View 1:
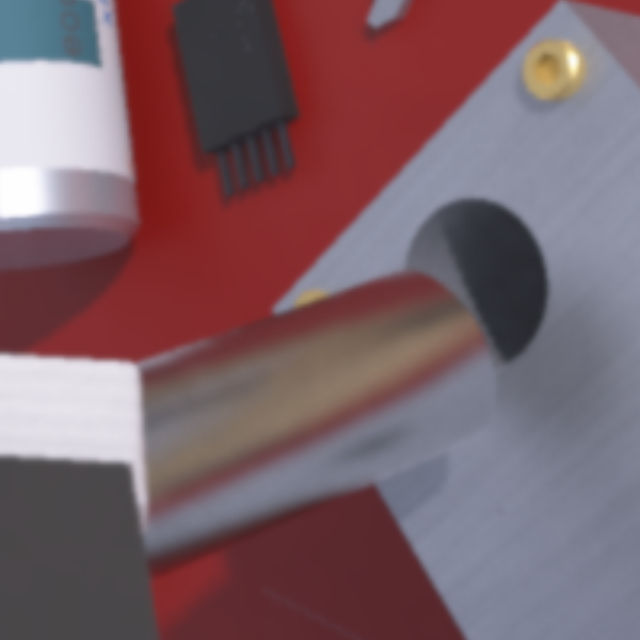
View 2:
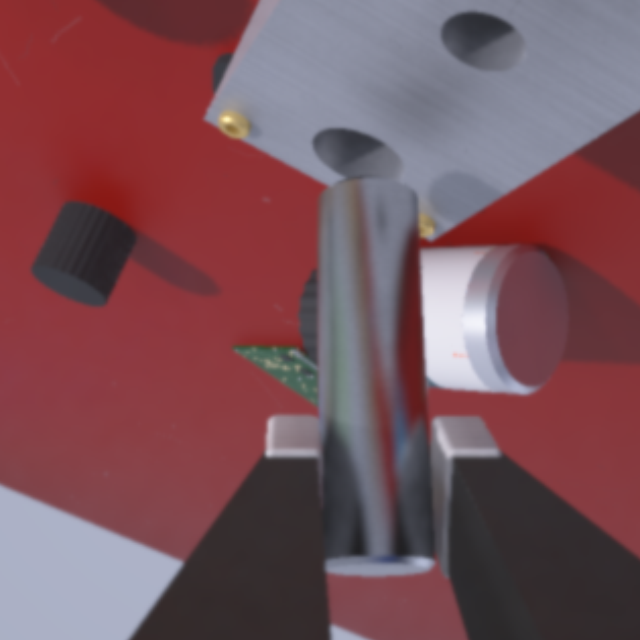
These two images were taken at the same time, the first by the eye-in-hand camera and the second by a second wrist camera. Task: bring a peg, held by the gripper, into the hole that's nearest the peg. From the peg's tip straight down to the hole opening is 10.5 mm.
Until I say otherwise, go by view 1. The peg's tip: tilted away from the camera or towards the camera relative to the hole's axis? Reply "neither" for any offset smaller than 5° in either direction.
Towards

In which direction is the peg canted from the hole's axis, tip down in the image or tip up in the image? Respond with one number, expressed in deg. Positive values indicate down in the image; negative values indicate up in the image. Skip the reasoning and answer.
-17

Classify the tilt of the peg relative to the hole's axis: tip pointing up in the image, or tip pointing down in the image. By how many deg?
17° up

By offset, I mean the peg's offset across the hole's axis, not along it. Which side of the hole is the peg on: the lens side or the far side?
the lens side

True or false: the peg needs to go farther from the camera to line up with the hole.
True
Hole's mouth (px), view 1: (473, 283)
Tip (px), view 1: (434, 353)
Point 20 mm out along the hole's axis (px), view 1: (353, 277)
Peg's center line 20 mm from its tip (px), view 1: (285, 412)
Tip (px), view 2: (367, 197)
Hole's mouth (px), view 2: (358, 157)
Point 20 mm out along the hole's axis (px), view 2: (322, 246)
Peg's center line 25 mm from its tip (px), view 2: (371, 326)
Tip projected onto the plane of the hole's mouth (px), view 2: (386, 149)
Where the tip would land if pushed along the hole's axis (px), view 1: (496, 353)

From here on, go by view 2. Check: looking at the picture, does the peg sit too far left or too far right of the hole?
Too far right

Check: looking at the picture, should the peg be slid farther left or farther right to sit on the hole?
Farther left
